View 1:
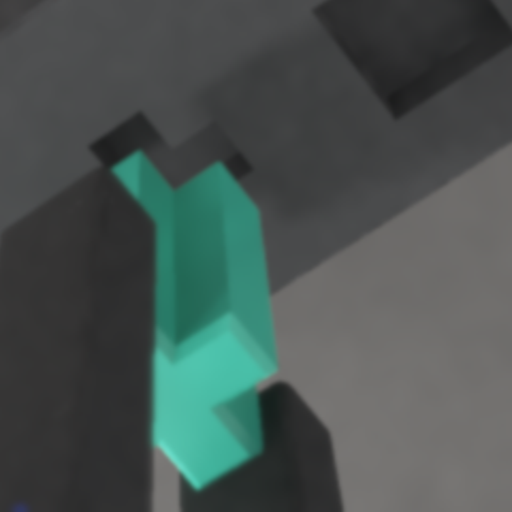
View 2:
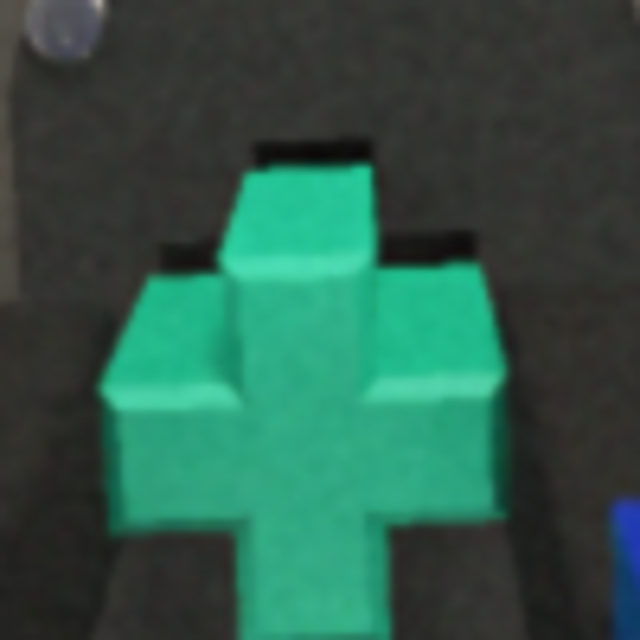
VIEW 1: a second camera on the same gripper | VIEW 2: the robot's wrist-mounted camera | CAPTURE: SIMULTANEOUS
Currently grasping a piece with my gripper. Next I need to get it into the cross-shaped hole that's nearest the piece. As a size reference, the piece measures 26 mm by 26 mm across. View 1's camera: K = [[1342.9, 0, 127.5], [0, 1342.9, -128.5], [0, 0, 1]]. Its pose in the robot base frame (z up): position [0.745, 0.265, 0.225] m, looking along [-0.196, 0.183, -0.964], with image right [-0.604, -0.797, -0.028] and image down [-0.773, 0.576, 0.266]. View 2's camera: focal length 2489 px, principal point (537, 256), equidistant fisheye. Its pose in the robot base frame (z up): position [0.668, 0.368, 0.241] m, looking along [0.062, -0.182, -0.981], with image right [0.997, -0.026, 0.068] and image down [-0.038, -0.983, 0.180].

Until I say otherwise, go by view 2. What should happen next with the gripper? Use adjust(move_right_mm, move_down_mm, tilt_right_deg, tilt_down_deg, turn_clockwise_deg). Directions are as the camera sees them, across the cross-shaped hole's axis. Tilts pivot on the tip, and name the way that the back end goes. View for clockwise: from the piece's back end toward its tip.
adjust(0.0, -0.3, 0, 0, 0)
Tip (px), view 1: (166, 228)
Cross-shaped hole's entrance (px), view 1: (165, 191)
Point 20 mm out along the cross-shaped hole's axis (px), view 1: (165, 261)
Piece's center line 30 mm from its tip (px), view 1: (166, 352)
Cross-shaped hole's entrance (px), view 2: (319, 297)
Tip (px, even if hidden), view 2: (317, 329)
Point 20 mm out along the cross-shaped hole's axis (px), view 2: (314, 349)
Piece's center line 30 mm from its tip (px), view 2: (308, 422)
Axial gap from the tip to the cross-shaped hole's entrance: 11.5 mm
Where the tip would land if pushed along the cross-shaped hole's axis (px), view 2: (319, 301)
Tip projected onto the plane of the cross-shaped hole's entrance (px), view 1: (166, 190)
